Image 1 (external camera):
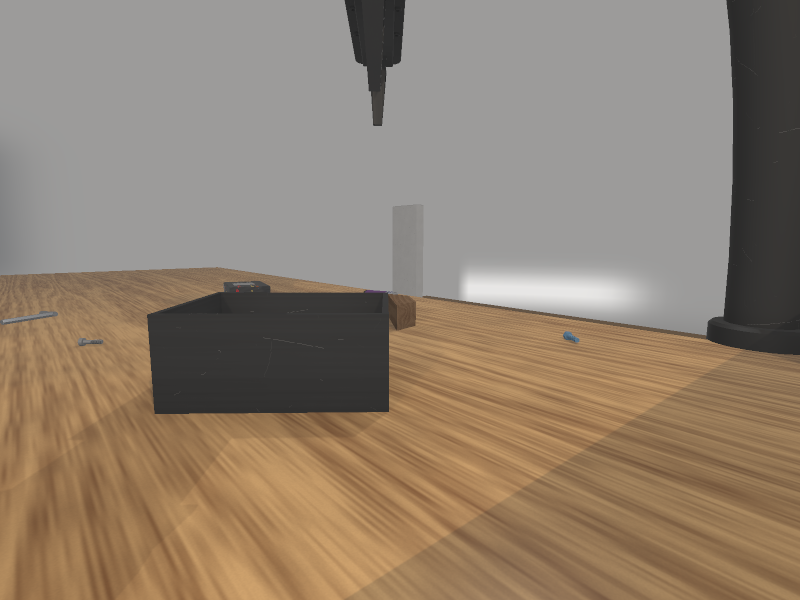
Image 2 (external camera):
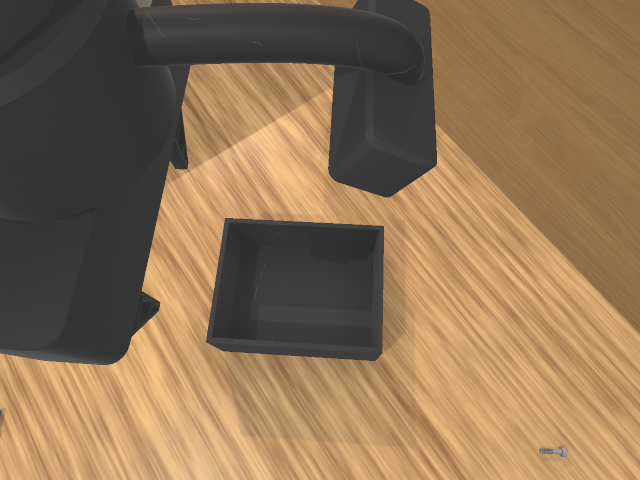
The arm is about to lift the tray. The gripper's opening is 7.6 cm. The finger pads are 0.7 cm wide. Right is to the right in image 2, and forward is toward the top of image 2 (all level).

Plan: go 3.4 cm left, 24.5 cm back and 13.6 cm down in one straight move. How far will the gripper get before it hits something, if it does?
All the way
